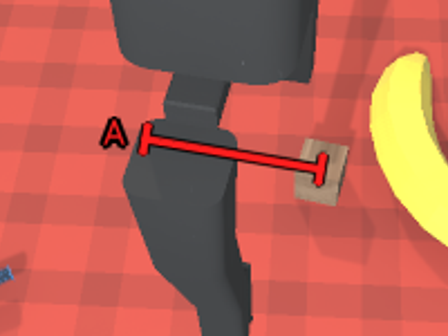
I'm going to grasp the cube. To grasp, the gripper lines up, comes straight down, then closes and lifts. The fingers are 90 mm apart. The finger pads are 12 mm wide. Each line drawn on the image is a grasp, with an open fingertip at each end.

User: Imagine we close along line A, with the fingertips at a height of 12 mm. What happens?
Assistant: A finger hits the cube on the way in.
